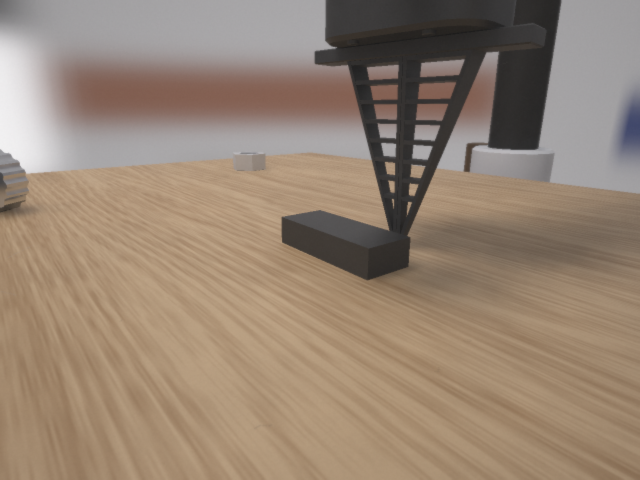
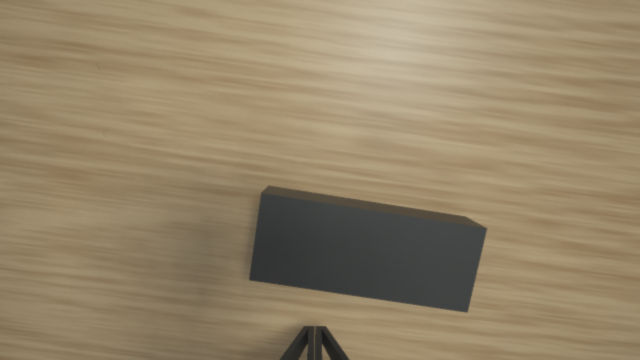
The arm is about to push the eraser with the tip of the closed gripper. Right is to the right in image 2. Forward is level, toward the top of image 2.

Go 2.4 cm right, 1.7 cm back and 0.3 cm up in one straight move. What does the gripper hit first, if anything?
Nothing
